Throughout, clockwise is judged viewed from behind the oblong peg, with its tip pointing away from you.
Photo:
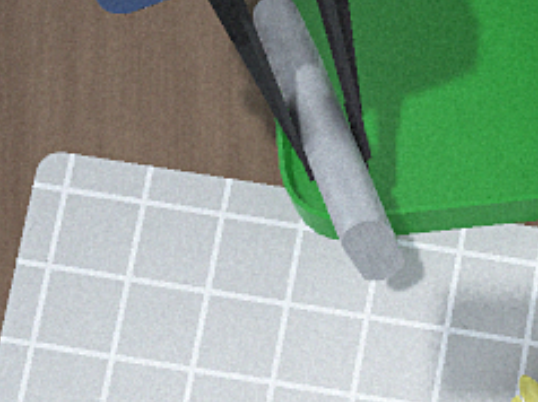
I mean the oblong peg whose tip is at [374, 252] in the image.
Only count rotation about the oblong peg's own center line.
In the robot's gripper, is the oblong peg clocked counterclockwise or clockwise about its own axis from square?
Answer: clockwise
